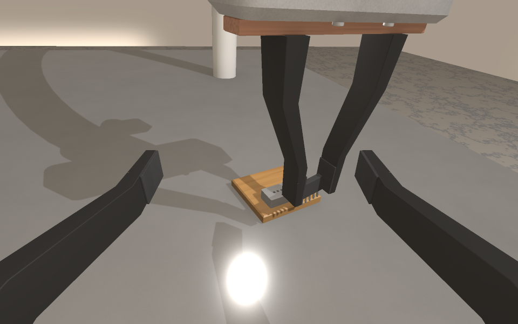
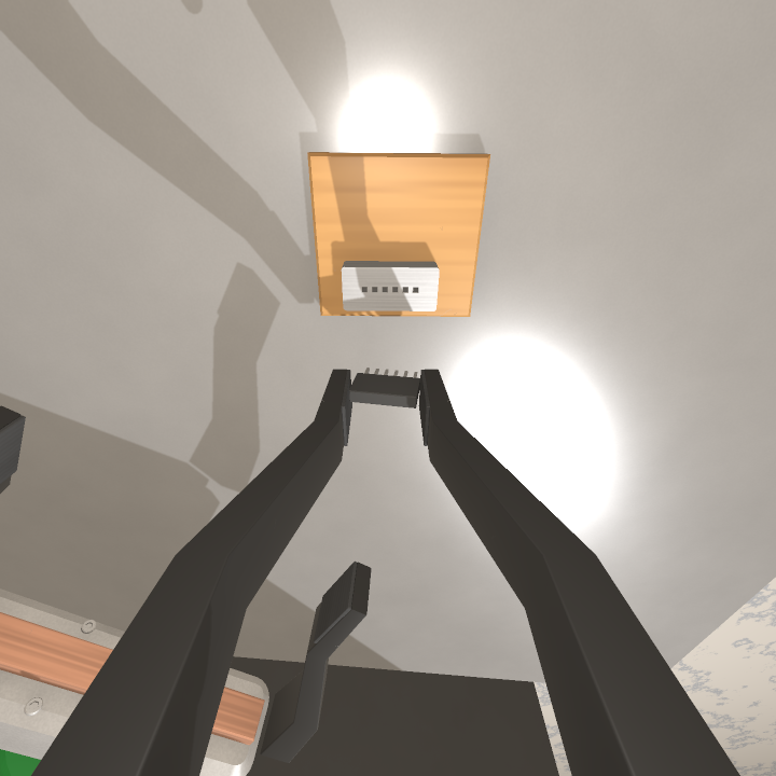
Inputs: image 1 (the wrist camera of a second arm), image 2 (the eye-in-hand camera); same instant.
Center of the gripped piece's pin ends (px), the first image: (307, 201)
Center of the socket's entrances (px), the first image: (283, 189)
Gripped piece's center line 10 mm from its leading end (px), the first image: (307, 191)
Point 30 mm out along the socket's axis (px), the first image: (287, 156)
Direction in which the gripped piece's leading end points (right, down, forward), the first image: [0.09, 0.80, 0.59]
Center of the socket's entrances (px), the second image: (390, 289)
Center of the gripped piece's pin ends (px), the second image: (391, 370)
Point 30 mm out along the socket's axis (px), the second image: (391, 324)
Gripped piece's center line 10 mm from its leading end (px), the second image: (387, 384)
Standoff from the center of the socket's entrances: 7.5 mm
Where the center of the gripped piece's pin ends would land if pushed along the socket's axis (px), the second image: (391, 361)
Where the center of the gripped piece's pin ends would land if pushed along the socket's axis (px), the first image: (306, 209)

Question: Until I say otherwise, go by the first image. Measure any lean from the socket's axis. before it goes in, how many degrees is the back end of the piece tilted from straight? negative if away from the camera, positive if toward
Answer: +6°

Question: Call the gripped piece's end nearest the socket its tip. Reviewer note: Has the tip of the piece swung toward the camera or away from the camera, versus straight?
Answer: The tip has swung 6° away from the camera.

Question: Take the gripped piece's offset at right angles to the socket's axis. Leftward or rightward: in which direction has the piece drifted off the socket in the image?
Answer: Rightward

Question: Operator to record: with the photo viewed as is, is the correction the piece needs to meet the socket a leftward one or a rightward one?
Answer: Leftward

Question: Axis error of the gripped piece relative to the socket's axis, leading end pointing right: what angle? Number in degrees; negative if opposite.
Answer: 8

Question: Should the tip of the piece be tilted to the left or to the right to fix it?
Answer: The tip should be tilted to the left.

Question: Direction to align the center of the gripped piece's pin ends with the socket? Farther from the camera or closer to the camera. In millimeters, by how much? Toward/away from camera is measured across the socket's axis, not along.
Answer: 19.6 mm farther
